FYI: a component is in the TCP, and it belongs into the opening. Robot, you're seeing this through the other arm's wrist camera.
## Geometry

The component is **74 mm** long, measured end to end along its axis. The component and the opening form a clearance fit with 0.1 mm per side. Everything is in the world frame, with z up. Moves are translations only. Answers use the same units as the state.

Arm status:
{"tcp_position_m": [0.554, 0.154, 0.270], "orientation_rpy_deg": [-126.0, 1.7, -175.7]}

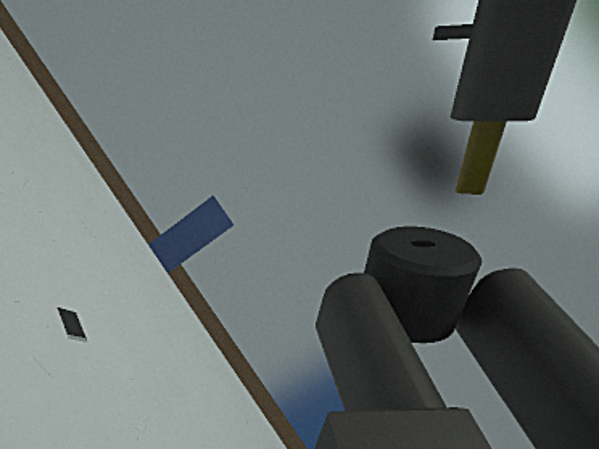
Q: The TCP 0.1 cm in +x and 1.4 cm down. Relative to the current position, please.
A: [0.001, 0.000, -0.014]
